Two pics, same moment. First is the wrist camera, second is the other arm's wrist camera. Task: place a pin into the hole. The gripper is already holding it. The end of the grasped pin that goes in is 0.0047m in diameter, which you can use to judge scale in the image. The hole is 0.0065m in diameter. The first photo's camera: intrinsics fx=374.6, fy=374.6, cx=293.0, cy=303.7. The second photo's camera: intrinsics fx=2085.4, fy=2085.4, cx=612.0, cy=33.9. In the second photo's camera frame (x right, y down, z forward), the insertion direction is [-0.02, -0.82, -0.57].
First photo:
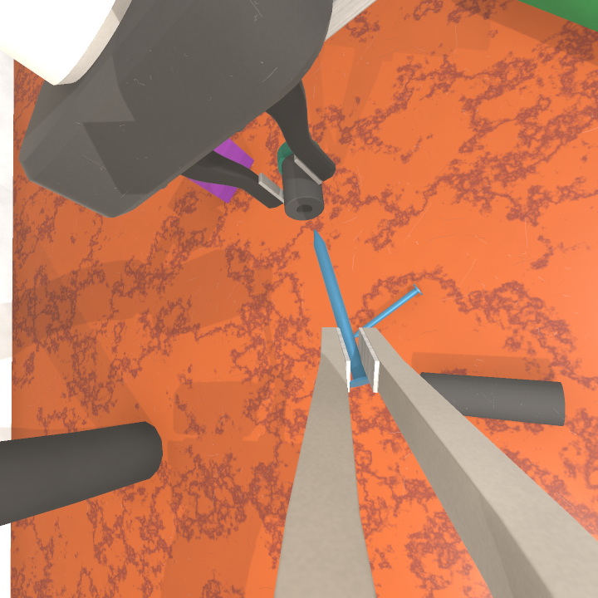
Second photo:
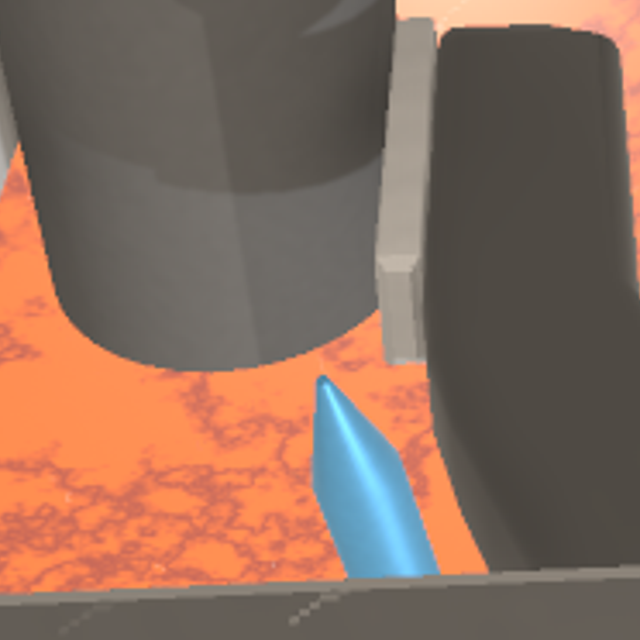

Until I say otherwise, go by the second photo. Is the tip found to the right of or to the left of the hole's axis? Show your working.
Tip at (322, 380), hole at (237, 251)
Gap along the axis ≈ 10.1 mm
Pushed straight in, it lands at (300, 221)
Its miss has a component of 66.9 px to the right
Scale that way ≈ 22.18 px/mm
Offset = 66.9 / 22.18 = 3.0 mm
=> right
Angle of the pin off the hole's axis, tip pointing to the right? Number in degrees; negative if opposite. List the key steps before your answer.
Tip at (322, 380)
10 mm back along its center line: (369, 507)
If it were straight, that would be at (341, 520)
The difference has a component of 29.9 px to the right
At about 19.53 px/mm, that's 29.9 / 19.53 = 1.5 mm
Its back end leans asin(1.5 / 10) = 9° that way, so its tip points to the left
=> -9
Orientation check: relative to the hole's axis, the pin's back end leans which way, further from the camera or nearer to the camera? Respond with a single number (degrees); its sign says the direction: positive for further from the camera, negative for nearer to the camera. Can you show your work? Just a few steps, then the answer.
Tip at (322, 380)
10 mm back along its center line: (369, 507)
If it were straight, that would be at (341, 520)
The difference has a component of 5.8 px further from the camera
At about 14.47 px/mm, that's 5.8 / 14.47 = 0.4 mm
Its back end leans asin(0.4 / 10) = 2° that way, so its tip points nearer to the camera
=> 2
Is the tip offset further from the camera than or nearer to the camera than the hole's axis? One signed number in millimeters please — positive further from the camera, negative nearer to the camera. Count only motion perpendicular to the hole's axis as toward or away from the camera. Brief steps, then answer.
The second photo: tip at (322, 380), hole at (237, 251)
The first photo: tip at (314, 229), hole at (304, 209)
Let g be the gap along the axis, d the offset away from the second photo's camera, and s the offset to the right in the second photo
s ≈ 3.0 mm
In the second photo it looks 6.9 mm out along the axis: 0.77 g - 0.64 d + 0.01 s = 6.9
In the first photo it looks 8.3 mm out along the axis: 0.81 g + 0.54 d - 0.22 s = 8.3
Solving: g = 10.1 mm, d = 1.4 mm
=> 1.4
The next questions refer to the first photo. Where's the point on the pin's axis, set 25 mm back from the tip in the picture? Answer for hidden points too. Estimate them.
(331, 284)
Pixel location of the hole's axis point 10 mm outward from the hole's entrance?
(306, 230)
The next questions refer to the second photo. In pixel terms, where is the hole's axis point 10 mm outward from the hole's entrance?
(262, 409)
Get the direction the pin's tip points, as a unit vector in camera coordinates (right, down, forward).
[-0.16, -0.76, -0.62]
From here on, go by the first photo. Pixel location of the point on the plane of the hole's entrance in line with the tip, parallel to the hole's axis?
(312, 208)
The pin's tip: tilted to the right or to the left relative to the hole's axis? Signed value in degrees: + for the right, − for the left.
-9
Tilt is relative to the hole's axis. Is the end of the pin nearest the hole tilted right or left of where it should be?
left
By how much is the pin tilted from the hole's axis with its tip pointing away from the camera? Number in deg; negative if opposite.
1
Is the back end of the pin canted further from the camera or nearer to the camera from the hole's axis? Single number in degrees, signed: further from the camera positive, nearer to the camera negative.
-1
